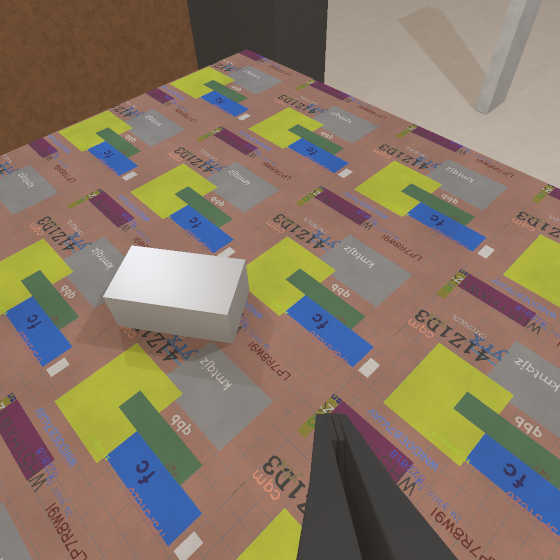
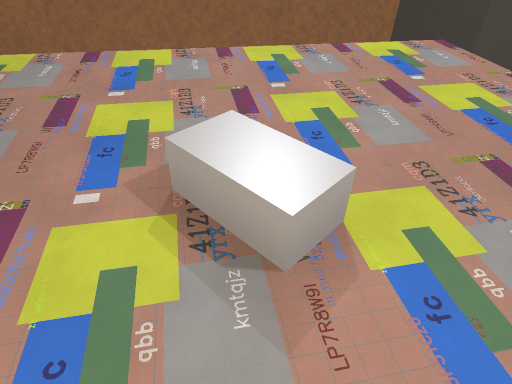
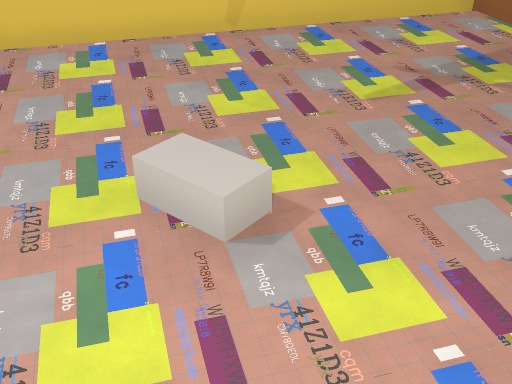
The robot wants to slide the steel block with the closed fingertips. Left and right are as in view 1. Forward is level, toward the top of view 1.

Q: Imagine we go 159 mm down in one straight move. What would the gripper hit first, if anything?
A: Nothing
